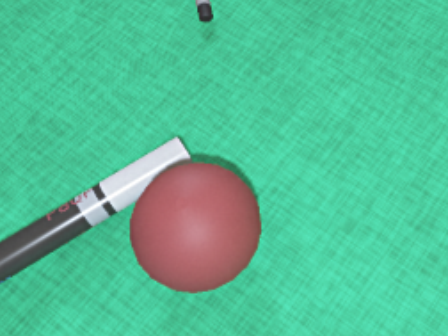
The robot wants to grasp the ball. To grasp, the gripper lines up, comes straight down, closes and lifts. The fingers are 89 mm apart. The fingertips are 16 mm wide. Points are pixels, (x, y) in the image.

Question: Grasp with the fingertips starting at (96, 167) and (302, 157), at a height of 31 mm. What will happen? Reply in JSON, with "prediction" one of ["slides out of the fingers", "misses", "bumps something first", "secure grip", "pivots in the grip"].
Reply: {"prediction": "slides out of the fingers"}
